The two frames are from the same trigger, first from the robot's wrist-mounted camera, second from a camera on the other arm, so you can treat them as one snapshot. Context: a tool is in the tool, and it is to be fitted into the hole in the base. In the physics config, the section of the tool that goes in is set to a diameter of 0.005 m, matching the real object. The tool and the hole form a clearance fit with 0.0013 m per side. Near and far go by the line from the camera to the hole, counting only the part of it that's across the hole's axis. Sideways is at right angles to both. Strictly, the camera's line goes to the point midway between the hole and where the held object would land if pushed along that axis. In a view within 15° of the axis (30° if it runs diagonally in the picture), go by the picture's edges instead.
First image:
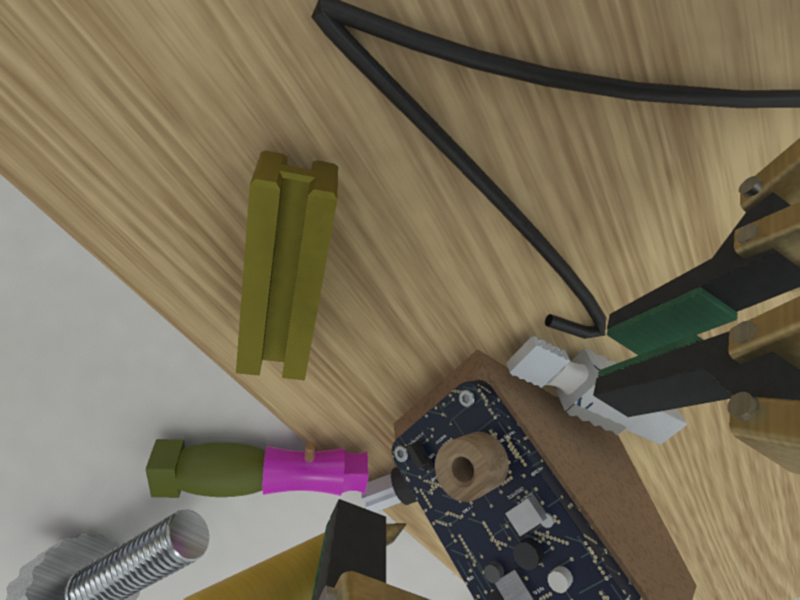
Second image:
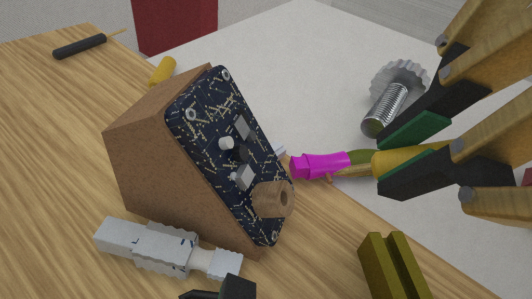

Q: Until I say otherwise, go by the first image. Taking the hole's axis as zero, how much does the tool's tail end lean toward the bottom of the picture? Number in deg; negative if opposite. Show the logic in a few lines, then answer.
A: Tip at (405, 524)
30 mm back along its center line: (323, 568)
If it were straight, that would be at (326, 566)
The difference has a component of 0.9 px toward the bottom of the picture
At about 4.95 px/mm, that's 0.9 / 4.95 = 0.2 mm
Its tail end leans asin(0.2 / 30) = 0° that way
So: 0
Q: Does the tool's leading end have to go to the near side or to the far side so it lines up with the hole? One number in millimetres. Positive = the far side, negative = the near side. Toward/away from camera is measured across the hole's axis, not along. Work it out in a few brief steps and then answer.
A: The first image: tip at (405, 524), hole at (460, 470)
The second image: tip at (333, 174), hole at (285, 198)
Let g be the gap along the axis, d the offset away from the first image's camera, and s the offset downward in the first image
s ≈ 6.2 mm
In the first image it looks 19.2 mm out along the axis: 0.53 g + 0.84 d - 0.03 s = 19.2
In the second image it looks 22.8 mm out along the axis: 0.87 g + 0.4 d - 0.3 s = 22.8
Solving: g = 25.0 mm, d = 7.3 mm
So: -7.3
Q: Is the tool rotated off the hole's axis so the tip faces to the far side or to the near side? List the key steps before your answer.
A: If it were straight, the tool would be seen about 40° from end-on
It's seen about 42° from end-on
Its tail end leans 42 - 40 = 2° to the far side, so its tip points to the near side
So: Near side
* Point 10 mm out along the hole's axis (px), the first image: (443, 478)
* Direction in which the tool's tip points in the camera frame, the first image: [0.60, 0.02, 0.80]
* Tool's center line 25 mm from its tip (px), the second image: (389, 165)
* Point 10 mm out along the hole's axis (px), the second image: (303, 196)
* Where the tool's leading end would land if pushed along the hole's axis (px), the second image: (286, 179)
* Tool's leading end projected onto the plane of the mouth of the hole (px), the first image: (452, 498)
